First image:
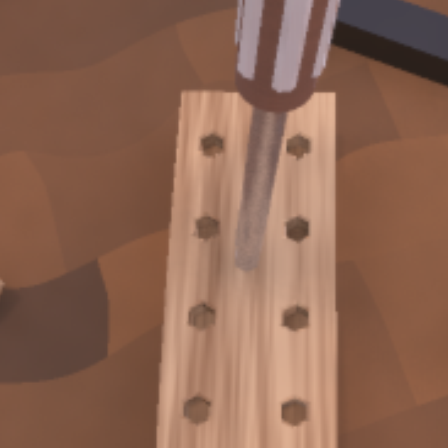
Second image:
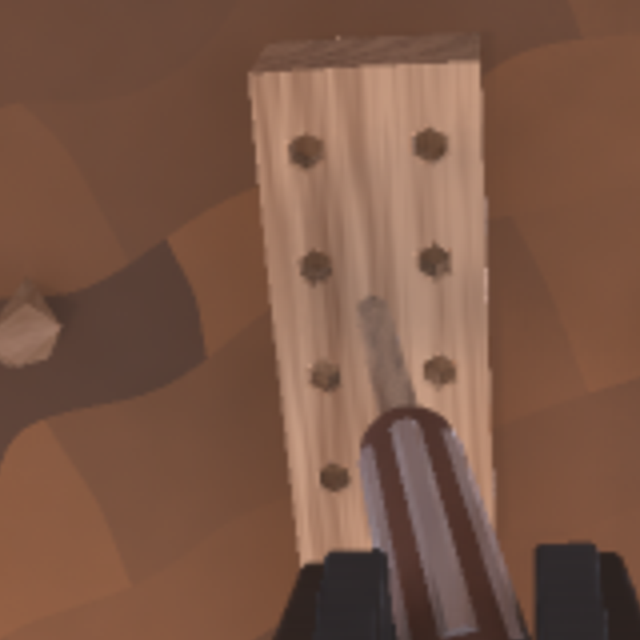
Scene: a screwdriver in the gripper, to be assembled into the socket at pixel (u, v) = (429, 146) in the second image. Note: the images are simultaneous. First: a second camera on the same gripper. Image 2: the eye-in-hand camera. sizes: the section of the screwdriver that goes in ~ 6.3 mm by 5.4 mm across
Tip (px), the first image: (246, 260)
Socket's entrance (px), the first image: (297, 144)
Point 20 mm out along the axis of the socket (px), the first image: (295, 107)
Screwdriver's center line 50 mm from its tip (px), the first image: (263, 151)
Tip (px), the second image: (372, 310)
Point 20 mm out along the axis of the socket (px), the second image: (425, 180)
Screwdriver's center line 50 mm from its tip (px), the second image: (394, 397)
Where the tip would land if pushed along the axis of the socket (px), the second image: (372, 308)
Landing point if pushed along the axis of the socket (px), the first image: (246, 261)

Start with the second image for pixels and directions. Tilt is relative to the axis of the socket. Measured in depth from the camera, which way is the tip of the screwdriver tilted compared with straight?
Away from the camera

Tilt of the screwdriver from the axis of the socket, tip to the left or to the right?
Left

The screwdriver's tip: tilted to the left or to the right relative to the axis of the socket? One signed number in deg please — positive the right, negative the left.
-6.6

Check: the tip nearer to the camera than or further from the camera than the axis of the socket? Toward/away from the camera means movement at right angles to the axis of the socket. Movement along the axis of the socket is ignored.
Further

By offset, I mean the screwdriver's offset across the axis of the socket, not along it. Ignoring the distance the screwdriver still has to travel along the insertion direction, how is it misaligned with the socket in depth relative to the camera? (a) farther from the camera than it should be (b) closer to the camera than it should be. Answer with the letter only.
a
